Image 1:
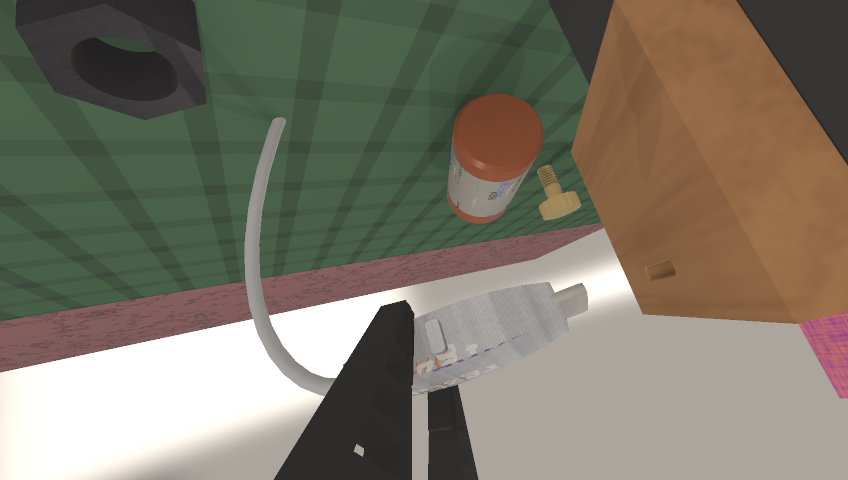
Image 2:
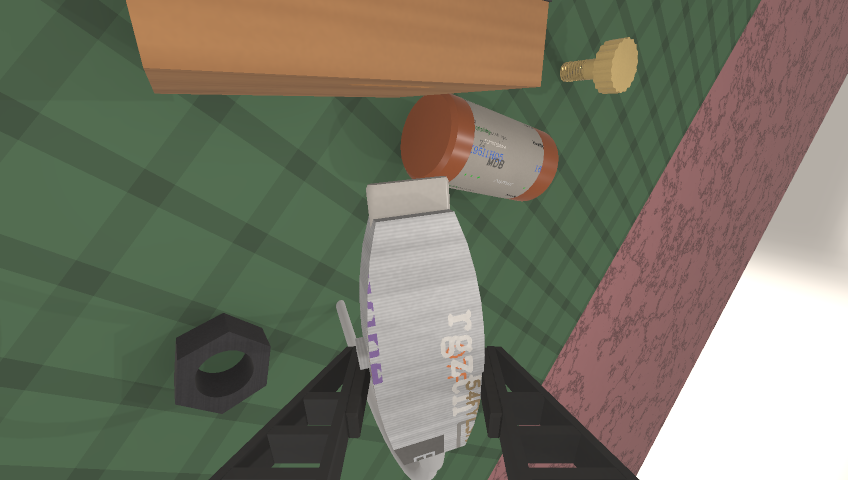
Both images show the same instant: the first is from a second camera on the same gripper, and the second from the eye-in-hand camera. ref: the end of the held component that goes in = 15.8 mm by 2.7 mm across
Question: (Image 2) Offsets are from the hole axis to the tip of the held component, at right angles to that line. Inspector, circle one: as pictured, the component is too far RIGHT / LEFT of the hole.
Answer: Right
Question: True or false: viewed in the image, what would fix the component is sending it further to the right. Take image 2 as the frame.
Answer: False
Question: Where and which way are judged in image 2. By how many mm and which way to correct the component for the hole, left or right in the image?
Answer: 1.8 mm left
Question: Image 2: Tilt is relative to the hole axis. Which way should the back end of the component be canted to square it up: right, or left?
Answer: It should be canted left.
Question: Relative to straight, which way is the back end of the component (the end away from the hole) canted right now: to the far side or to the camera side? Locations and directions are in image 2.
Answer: Camera side
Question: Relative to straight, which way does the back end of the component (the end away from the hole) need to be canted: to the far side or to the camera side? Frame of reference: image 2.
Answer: Far side
